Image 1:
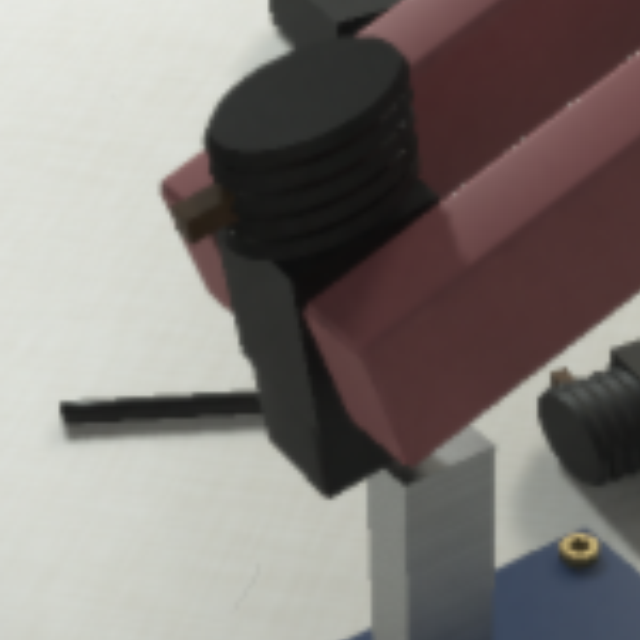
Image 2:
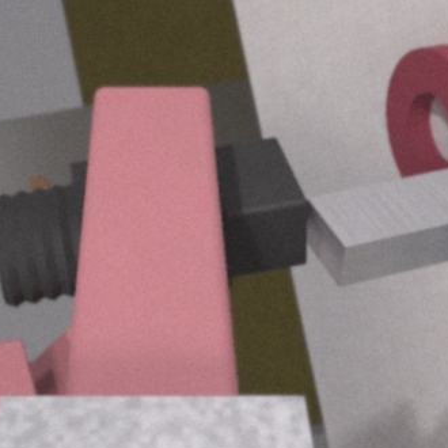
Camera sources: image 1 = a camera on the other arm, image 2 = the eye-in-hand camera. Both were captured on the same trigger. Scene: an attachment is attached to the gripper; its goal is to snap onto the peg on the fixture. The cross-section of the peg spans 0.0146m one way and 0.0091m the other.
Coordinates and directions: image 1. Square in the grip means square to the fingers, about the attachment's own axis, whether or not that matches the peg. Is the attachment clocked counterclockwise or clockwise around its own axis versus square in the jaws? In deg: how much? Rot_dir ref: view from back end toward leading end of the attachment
0°

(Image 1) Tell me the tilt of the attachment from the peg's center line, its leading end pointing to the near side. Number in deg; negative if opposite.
-10

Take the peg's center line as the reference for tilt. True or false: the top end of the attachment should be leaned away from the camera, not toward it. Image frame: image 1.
True

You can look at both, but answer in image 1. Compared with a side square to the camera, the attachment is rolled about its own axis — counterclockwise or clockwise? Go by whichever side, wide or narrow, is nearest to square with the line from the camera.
counterclockwise

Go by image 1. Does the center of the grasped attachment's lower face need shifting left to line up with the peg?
no
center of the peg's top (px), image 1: (430,448)
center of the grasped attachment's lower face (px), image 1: (360,431)
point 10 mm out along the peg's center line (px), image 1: (429,384)
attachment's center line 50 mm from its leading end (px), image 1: (308,112)
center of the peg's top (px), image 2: (323,241)
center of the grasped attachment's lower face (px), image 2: (291,199)
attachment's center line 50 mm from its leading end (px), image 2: (16,247)
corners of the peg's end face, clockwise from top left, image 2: (307,198), (345,247), (339,287), (302,237)
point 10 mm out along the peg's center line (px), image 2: (271,253)
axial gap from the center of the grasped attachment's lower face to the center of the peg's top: 0.3 cm
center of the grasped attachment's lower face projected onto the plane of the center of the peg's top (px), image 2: (306,195)
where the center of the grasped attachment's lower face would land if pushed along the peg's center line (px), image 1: (361,451)
